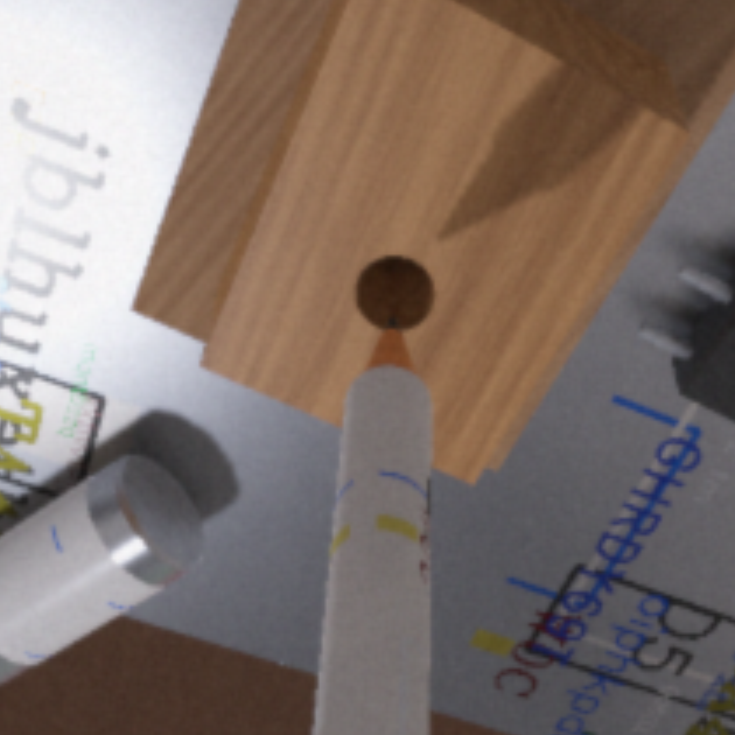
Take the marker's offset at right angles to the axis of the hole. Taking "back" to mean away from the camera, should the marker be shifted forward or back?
back
